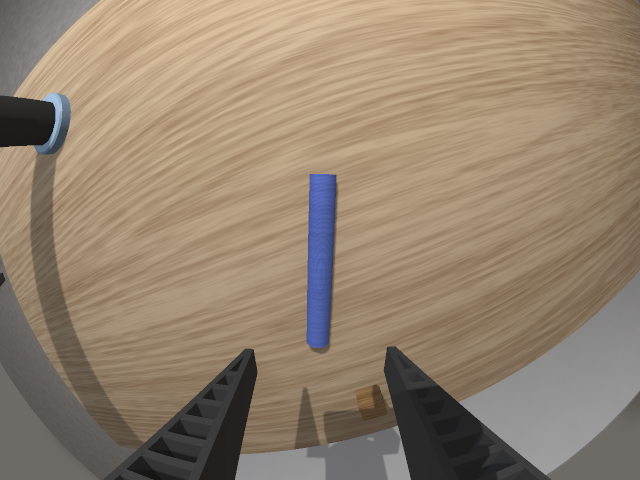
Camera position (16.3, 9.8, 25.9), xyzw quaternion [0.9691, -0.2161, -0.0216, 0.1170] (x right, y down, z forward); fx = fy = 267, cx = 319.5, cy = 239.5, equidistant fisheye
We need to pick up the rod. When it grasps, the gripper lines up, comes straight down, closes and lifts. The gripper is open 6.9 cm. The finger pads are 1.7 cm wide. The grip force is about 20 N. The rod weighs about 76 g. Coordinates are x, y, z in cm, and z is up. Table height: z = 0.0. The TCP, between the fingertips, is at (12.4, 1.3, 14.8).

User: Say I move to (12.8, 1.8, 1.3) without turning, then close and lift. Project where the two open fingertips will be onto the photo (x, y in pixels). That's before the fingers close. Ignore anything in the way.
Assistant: (284, 267) and (355, 266)

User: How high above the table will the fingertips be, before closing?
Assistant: 1.3 cm

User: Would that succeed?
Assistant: Yes.
